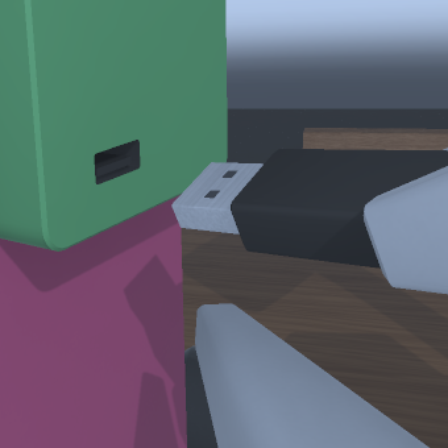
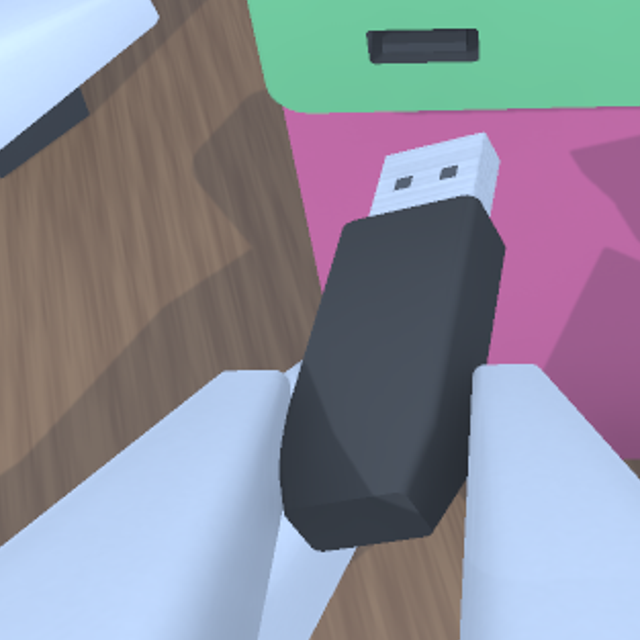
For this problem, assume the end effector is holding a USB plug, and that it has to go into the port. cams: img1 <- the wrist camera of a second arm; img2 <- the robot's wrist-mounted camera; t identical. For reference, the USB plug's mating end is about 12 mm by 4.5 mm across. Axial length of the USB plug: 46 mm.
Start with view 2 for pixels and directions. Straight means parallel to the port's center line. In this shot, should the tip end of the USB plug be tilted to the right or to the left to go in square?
It should be tilted to the left.
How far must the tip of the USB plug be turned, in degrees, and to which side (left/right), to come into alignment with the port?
7 degrees, left
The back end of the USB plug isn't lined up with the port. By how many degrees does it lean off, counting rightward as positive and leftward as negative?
-7°
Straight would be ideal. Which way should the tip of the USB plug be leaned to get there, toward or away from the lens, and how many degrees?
Toward the lens, 5°
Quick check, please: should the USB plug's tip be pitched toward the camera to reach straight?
Yes
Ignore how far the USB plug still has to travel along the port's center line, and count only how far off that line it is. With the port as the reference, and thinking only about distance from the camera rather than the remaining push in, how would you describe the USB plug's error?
Further from the camera than the target
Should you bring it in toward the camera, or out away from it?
In toward the camera
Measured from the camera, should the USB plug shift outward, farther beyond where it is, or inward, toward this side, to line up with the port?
Inward
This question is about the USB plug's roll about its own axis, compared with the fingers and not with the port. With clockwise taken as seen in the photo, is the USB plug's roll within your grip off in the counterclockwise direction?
Yes
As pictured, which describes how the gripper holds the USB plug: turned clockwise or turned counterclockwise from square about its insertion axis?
It's held turned counterclockwise from square.
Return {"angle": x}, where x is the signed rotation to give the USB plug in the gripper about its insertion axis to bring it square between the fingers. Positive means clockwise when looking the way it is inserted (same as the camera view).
{"angle": 21}
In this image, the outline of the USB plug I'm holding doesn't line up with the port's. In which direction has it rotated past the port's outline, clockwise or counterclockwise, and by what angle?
Counterclockwise, 21°.
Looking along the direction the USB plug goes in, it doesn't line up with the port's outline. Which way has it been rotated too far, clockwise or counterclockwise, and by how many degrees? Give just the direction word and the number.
counterclockwise 21
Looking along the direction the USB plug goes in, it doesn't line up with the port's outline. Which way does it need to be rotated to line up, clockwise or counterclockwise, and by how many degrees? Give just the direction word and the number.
clockwise 21
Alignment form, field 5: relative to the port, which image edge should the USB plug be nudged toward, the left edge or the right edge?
Left edge
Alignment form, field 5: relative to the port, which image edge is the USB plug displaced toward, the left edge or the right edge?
Right edge
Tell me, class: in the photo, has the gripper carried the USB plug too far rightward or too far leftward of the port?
It has carried it too far rightward.
